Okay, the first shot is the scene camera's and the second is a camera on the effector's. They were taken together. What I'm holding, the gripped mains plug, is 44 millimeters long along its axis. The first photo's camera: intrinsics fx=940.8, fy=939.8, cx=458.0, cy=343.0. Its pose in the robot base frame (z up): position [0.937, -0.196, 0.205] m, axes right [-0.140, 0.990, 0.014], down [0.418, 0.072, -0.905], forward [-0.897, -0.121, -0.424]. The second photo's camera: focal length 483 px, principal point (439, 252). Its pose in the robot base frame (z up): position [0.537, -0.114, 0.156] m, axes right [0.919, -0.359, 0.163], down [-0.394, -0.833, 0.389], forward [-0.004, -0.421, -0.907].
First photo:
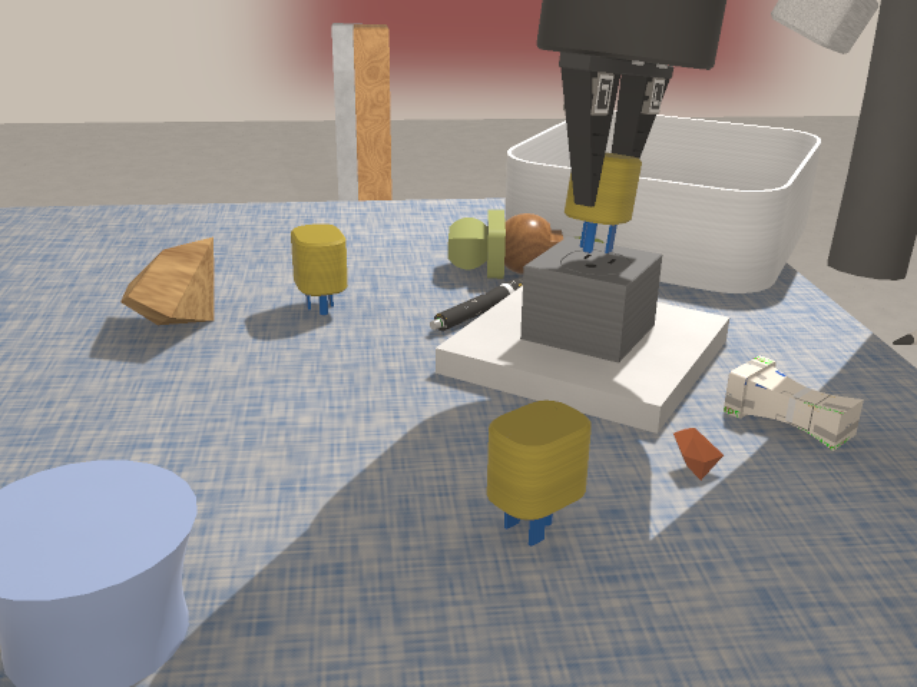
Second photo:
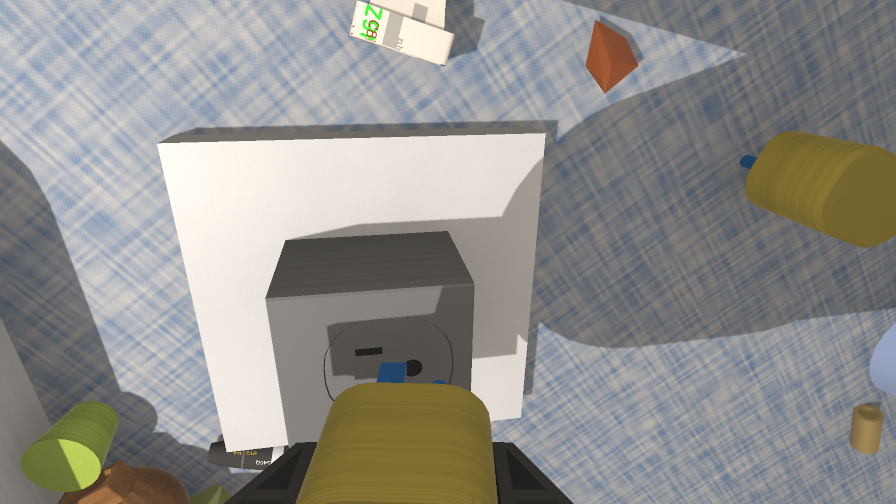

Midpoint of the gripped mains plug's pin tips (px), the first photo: (591, 251)
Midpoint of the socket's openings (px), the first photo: (595, 262)
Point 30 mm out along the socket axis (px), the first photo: (600, 200)
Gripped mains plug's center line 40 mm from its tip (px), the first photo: (607, 164)
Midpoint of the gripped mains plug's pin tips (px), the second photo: (415, 386)
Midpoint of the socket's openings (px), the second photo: (390, 370)
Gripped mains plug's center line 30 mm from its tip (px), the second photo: (403, 483)
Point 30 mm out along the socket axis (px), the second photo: (400, 459)
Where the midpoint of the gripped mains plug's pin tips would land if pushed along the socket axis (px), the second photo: (412, 368)
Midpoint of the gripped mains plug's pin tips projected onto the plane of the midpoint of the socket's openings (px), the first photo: (590, 265)

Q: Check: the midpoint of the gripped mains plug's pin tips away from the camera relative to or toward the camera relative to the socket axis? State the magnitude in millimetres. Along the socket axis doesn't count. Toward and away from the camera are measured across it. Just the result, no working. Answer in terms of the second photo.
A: Away, 1 mm

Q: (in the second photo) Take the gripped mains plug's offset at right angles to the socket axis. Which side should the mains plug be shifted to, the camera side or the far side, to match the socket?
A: The camera side, 1 mm.

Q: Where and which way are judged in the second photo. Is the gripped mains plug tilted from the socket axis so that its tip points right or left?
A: Right

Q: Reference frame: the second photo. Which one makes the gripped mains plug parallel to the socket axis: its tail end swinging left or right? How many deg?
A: Right, 11°

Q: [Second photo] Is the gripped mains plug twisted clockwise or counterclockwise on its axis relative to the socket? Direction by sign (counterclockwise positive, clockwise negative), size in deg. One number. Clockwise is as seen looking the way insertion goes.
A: 0

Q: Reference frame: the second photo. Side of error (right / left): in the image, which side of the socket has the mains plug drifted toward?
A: Right

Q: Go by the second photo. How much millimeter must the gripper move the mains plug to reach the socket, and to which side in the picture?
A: 6 mm to the left

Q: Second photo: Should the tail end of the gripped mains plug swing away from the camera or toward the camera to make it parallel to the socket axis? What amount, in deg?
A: Away, 3°

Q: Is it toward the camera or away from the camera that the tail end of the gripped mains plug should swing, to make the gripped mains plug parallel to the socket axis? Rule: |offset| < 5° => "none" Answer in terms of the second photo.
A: none

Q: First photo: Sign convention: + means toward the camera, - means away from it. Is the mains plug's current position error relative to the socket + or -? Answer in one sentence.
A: The error is +.

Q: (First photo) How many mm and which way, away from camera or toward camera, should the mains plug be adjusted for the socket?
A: 5 mm away from the camera.

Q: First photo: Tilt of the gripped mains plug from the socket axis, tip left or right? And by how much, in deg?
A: Left, 5°

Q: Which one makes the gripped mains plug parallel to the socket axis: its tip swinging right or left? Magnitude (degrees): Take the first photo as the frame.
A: Right, 5°
